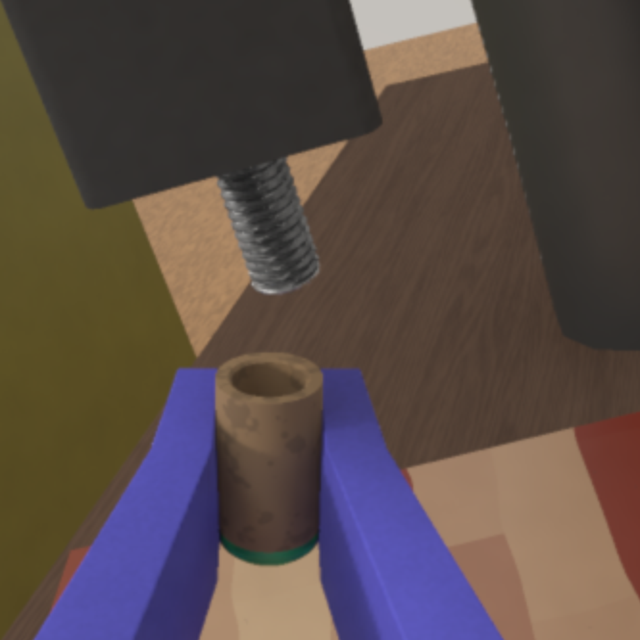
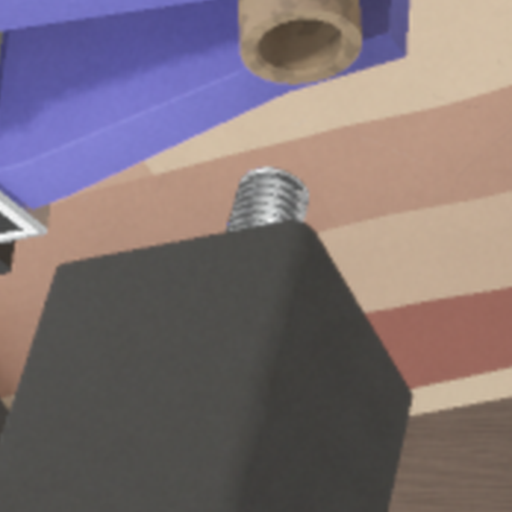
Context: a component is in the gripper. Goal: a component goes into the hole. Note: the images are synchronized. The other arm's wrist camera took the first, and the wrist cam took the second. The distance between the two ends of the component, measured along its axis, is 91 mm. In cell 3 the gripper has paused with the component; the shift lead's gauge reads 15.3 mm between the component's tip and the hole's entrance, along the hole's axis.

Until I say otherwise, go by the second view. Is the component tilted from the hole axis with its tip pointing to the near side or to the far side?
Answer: far side

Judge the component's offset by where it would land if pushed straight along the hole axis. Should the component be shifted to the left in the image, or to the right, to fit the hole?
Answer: It should be shifted to the right.

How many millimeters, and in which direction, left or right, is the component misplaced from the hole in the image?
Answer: 4 mm, left

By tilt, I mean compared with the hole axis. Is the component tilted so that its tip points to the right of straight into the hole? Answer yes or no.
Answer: yes

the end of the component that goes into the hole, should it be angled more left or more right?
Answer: left

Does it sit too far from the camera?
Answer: Yes.

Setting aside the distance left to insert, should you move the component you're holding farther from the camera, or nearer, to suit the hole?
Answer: Nearer
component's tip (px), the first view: (287, 276)
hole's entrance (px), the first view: (269, 376)
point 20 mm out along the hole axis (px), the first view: (269, 221)
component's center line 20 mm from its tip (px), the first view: (232, 113)
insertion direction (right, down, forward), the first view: [0.00, 0.91, 0.41]
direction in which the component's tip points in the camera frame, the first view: [0.28, 0.81, 0.51]
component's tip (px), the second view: (274, 191)
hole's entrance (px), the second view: (300, 48)
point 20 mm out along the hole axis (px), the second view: (310, 208)
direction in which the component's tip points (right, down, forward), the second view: [0.26, -0.82, 0.51]
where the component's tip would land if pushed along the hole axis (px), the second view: (267, 72)
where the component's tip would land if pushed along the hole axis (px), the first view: (286, 396)
